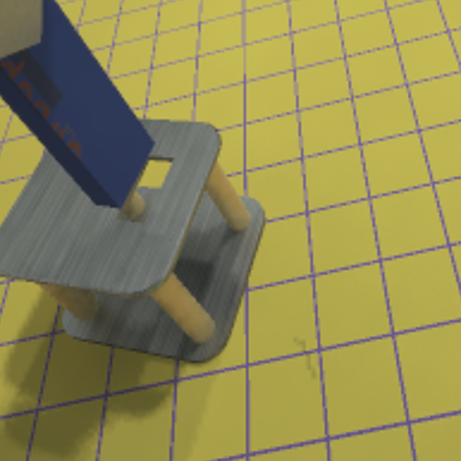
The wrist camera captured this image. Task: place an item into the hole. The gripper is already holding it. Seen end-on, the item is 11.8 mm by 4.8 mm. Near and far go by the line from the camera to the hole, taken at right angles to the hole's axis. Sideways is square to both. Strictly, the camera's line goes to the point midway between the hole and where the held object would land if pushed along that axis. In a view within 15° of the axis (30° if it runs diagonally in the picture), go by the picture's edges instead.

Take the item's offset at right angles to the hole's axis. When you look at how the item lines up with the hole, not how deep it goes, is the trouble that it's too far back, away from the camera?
No

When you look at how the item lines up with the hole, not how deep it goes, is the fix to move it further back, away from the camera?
Yes

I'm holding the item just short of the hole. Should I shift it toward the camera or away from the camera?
I should shift it away from the camera.
